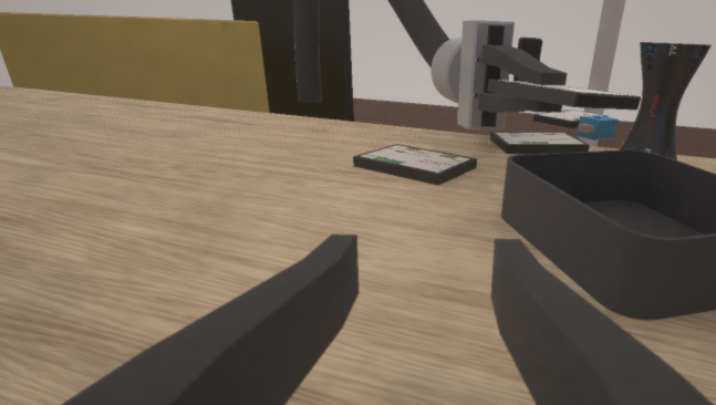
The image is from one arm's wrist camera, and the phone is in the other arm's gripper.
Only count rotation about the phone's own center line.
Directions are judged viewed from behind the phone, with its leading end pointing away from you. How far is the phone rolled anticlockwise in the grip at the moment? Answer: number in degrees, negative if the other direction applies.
4
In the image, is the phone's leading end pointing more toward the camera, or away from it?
toward
